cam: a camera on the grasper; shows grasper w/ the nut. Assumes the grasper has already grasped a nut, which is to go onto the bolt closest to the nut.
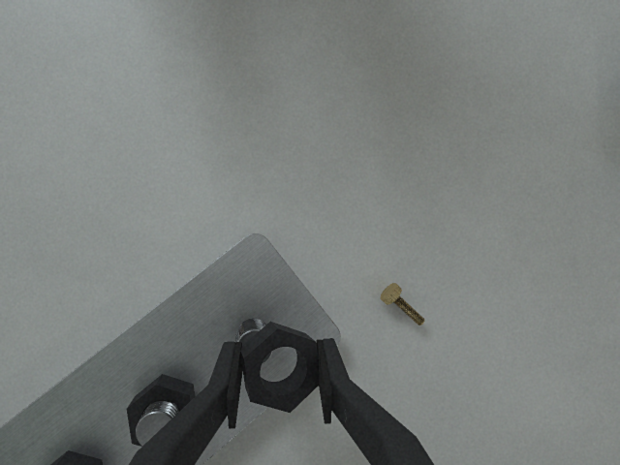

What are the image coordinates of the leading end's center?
(276, 359)
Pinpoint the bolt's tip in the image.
(254, 348)
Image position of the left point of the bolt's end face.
(237, 353)
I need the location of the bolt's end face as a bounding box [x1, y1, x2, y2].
[237, 330, 272, 365]
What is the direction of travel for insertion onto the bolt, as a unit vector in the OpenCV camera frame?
[-0.18, 0.02, 0.98]
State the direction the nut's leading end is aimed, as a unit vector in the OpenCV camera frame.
[-0.29, 0.03, 0.96]
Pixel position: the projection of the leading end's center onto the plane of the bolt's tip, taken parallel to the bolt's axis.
(272, 347)
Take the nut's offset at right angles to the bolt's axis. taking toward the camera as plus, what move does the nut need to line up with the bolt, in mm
+1.7 mm
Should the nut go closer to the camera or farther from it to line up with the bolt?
Closer
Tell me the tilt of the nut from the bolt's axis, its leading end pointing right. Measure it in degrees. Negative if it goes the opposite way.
-6
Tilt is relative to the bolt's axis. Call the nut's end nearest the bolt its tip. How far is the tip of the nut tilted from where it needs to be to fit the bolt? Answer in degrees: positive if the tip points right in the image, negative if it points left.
-6°
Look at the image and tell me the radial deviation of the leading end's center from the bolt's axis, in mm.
7.3
